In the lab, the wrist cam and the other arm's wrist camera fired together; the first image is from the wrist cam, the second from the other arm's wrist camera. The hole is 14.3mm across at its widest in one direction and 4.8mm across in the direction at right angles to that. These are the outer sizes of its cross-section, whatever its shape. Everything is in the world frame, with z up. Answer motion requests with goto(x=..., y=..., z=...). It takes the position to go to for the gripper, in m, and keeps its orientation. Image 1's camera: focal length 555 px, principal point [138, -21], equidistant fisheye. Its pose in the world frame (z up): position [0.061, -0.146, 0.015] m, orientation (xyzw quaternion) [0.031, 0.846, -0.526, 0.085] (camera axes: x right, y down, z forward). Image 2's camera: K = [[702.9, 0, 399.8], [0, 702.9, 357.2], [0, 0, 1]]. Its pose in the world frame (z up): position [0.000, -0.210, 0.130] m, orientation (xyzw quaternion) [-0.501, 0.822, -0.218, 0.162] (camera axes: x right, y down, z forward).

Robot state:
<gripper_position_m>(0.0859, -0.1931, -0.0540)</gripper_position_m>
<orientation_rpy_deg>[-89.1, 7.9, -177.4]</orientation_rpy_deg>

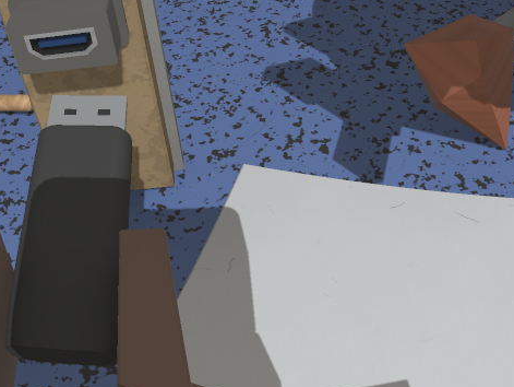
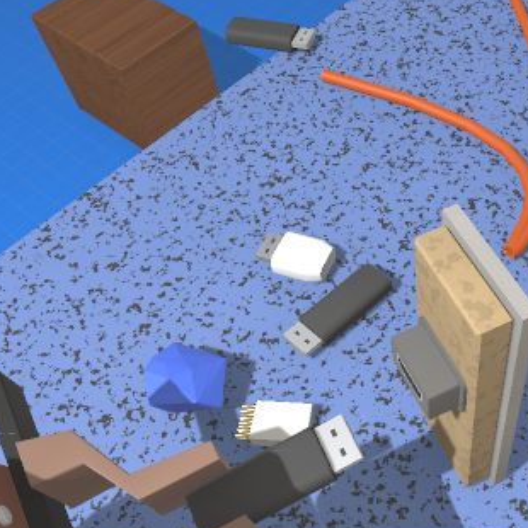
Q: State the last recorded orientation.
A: [-89.1, 7.9, -177.4]
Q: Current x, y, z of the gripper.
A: (0.0859, -0.1931, -0.0540)
